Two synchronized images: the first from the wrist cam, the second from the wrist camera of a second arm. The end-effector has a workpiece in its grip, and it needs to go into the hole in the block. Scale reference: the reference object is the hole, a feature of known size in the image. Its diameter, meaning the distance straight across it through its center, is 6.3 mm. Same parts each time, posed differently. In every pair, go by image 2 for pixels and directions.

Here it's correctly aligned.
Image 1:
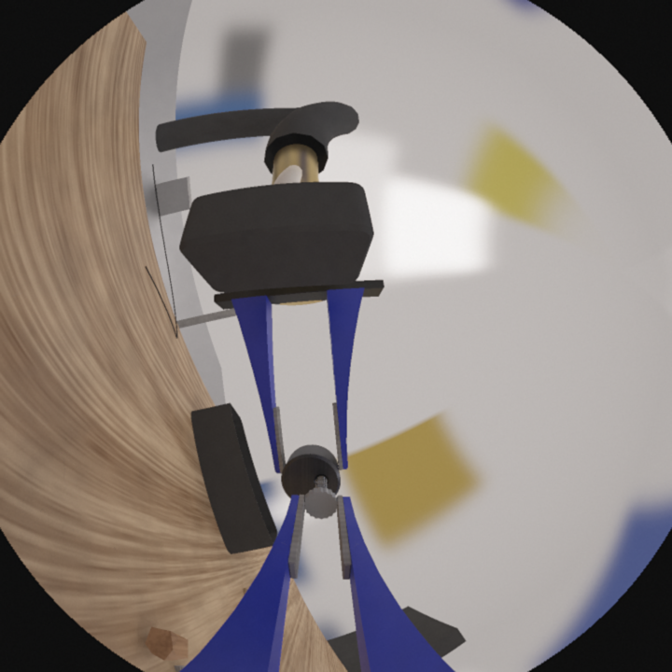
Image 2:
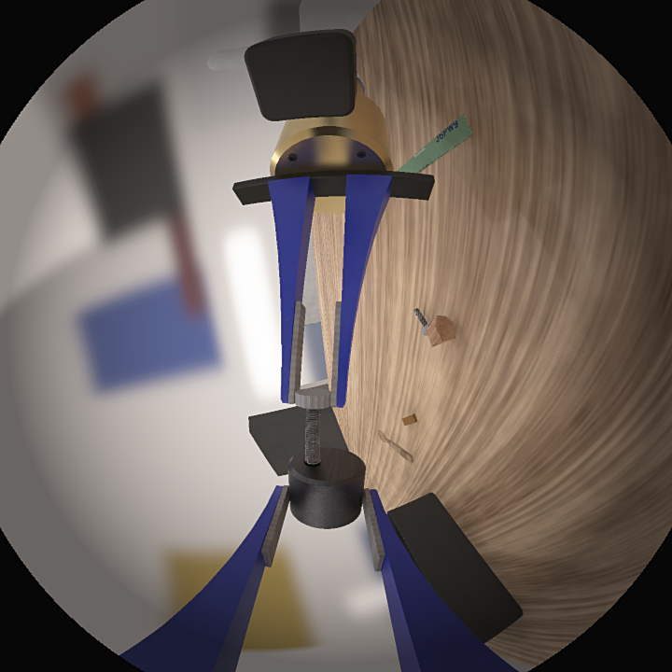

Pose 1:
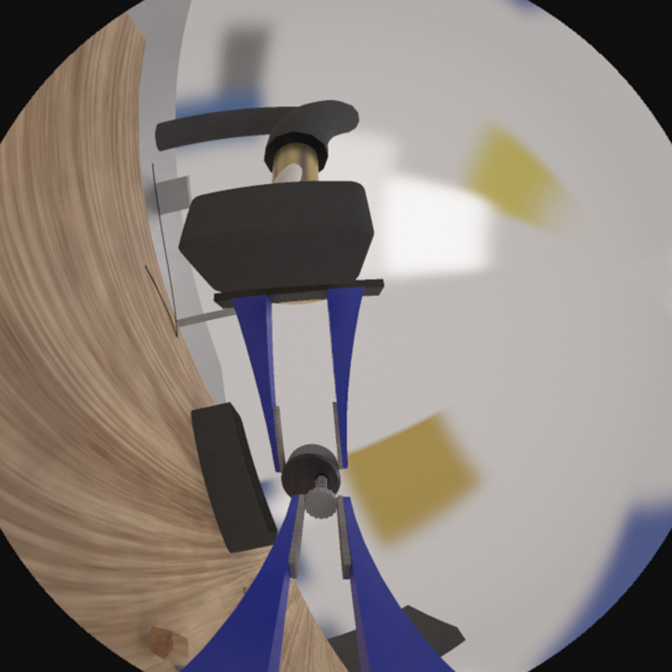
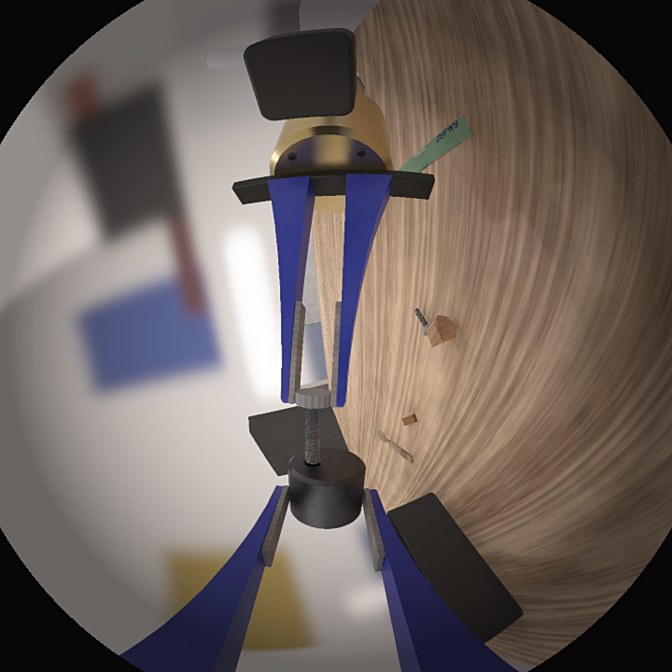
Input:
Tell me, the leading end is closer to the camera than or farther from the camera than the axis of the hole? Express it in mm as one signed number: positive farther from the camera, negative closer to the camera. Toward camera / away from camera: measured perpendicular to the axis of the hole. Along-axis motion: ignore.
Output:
0.0
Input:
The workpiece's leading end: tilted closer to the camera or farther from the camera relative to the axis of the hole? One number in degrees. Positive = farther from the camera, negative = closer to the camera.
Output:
0
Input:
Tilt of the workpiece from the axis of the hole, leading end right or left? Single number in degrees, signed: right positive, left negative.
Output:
0
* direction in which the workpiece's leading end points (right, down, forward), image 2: [-0.04, 1.00, -0.02]

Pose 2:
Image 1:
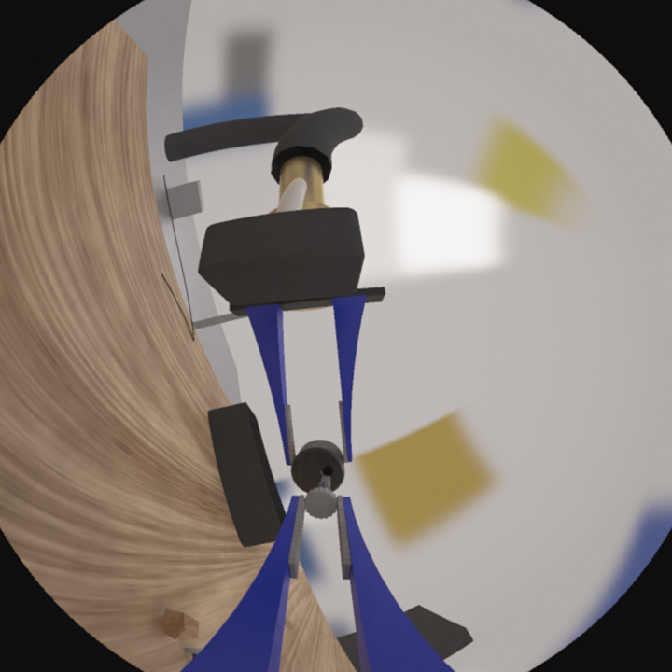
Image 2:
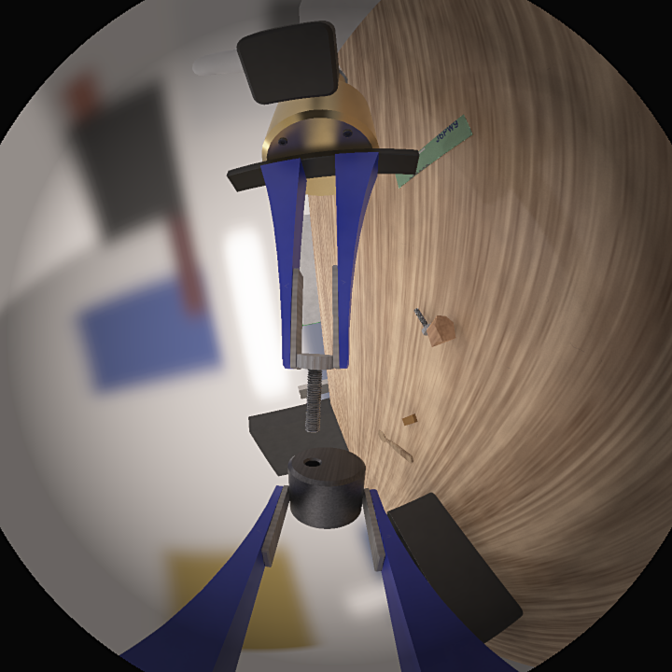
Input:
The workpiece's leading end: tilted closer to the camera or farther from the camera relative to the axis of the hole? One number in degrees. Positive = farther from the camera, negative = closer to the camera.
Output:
0
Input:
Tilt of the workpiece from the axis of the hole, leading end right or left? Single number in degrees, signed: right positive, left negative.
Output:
-1
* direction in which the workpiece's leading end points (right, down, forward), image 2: [-0.06, 1.00, -0.01]
